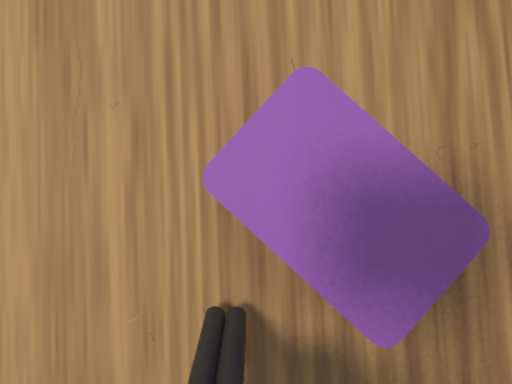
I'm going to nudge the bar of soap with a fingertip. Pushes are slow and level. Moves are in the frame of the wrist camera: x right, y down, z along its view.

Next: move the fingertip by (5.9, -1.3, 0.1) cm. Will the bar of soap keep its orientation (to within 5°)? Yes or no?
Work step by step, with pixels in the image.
The push goes from (226, 322) to (395, 284).
In the image, it goes mostly right.
The center of mass is at (337, 204). Projected to the push's height, it's at (332, 205).
The push's line passes below the center of mass.
Pushing right, below the center of mass, turns it counterclockwise.
Answer: No

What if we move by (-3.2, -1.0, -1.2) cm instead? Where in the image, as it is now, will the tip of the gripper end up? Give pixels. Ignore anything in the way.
(123, 306)

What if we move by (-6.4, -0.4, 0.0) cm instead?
(44, 310)
